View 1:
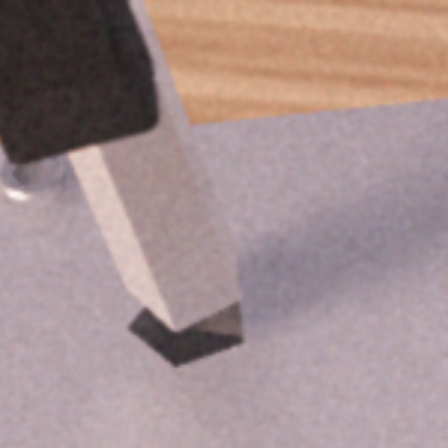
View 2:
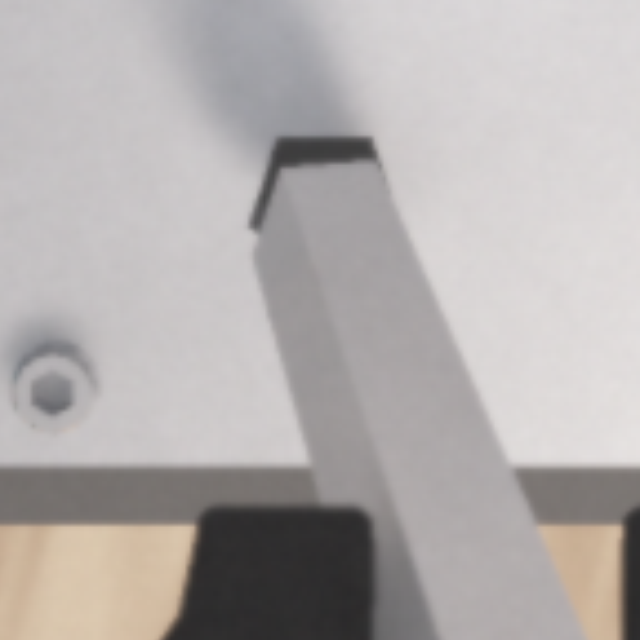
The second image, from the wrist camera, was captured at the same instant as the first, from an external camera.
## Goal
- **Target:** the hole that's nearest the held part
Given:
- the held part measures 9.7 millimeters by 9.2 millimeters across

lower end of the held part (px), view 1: (188, 278)
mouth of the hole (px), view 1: (190, 321)
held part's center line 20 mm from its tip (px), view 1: (135, 148)
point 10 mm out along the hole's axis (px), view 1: (178, 235)
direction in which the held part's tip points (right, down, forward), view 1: [0.10, 0.31, 0.95]
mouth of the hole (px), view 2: (324, 202)
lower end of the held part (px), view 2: (327, 223)
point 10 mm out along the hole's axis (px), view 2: (311, 251)
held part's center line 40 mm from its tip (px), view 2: (466, 603)
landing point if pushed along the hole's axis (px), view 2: (334, 197)
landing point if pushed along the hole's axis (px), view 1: (194, 326)
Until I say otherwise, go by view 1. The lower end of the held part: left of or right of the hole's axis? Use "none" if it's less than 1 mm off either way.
none
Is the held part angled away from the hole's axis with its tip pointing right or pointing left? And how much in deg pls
right, 8°
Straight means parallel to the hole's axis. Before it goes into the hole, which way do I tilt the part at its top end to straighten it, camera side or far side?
Far side
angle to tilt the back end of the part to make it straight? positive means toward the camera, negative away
-13°
